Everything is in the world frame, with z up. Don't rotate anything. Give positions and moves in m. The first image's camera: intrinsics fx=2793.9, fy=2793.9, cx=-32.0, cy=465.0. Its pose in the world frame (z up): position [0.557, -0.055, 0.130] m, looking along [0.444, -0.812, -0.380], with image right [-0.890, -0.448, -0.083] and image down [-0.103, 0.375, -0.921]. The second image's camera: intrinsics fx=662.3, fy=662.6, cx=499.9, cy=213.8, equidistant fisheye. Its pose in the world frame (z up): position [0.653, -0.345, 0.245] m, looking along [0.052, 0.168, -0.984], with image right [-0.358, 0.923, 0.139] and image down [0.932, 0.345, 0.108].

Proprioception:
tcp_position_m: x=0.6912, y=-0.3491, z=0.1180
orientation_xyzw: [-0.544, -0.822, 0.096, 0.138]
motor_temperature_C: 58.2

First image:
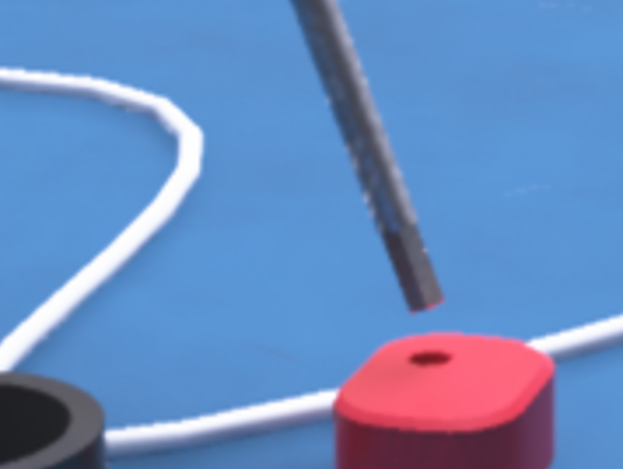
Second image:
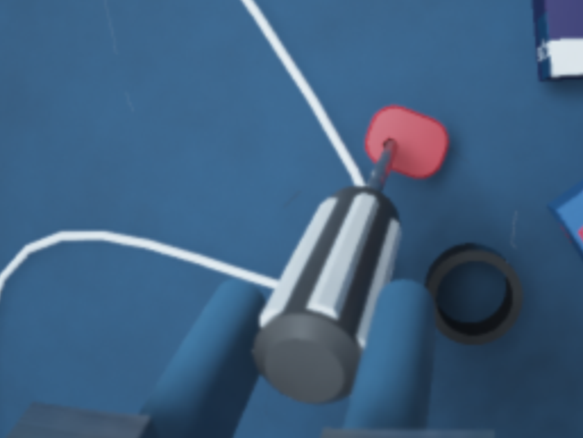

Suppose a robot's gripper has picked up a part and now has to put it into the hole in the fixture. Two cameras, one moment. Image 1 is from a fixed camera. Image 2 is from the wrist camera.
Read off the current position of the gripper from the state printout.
x=0.6912, y=-0.3491, z=0.1180

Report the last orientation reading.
[-0.544, -0.822, 0.096, 0.138]
